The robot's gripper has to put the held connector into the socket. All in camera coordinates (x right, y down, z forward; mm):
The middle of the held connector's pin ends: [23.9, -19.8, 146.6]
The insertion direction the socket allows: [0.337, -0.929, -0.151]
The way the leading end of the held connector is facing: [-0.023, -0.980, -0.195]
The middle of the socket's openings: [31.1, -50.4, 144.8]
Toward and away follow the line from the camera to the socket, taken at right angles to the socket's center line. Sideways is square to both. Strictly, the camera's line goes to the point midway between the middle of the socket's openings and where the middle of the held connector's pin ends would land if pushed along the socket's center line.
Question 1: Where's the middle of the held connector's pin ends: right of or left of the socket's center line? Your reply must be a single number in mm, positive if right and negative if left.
3.9

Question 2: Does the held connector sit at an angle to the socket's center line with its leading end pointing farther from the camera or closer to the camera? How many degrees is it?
5 deg closer

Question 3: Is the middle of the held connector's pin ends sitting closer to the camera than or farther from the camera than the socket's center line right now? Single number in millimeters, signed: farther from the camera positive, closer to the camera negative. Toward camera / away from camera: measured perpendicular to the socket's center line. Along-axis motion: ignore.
-2.6

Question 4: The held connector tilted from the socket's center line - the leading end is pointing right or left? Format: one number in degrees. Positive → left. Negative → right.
20
